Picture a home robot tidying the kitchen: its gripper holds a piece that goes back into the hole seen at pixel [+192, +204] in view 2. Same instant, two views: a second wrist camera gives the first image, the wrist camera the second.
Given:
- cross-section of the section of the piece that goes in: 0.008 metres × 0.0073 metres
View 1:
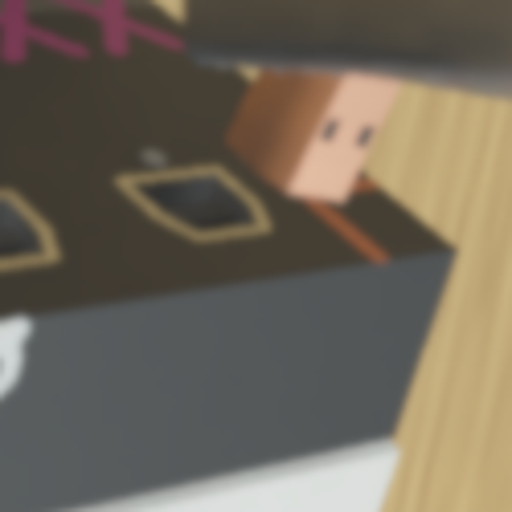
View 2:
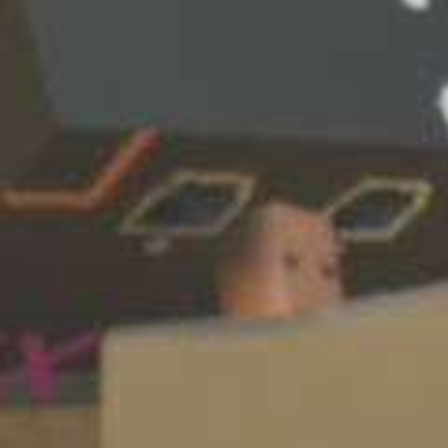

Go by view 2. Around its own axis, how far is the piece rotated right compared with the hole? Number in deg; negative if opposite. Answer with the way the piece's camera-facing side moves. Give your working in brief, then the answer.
Across its tip, its midline runs from (237, 219) to (316, 241)
Matched to the hole, that would run from (235, 221) to (317, 239)
So it's rolled about 4° right
So: +4
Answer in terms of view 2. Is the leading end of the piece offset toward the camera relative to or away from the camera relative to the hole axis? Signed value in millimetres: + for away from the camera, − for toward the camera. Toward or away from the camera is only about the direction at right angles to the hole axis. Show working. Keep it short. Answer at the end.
View 2: tip at (277, 230), hole at (192, 204)
View 1: tip at (288, 174), hole at (200, 203)
Let g be the gap along the axis, d the offset away from view 2's camera, and s the offset to the right in view 2
s ≈ 6.3 mm
In view 2 it looks 4.2 mm out along the axis: 0.89 g + 0.45 d - 0.01 s = 4.2
In view 1 it looks 5.7 mm across the axis (right is positive): -0.99 d - 0.16 s = 5.7
Solving: g = 8.2 mm, d = -6.8 mm
So: -6.8
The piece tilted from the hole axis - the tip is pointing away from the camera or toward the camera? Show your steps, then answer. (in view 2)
If it were straight, the piece would be seen about 65° from end-on
It's seen about 57° from end-on
Its rear end leans 65 - 57 = 8° toward the camera, so its tip points away from the camera
So: away
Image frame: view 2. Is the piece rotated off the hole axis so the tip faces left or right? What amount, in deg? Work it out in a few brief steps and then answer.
Tip at (277, 230)
10 mm back along its center line: (291, 332)
If it were straight, that would be at (310, 335)
The difference has a component of 18.1 px left
At about 12.17 px/mm, that's 18.1 / 12.17 = 1.5 mm
Its rear end leans asin(1.5 / 10) = 9° that way, so its tip points right
So: 9 deg right
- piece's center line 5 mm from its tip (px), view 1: (316, 117)
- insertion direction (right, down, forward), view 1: [-0.28, 0.90, 0.35]
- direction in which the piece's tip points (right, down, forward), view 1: [-0.43, 0.88, 0.22]
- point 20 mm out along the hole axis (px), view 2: (253, 406)
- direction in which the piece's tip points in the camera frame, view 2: [-0.11, -0.88, 0.47]
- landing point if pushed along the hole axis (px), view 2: (251, 148)
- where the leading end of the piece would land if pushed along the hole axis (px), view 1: (259, 266)
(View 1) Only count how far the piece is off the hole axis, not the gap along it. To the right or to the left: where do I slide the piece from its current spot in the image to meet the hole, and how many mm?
To the left, 5.8 mm
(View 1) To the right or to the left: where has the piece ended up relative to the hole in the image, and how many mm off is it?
To the right, 5.8 mm
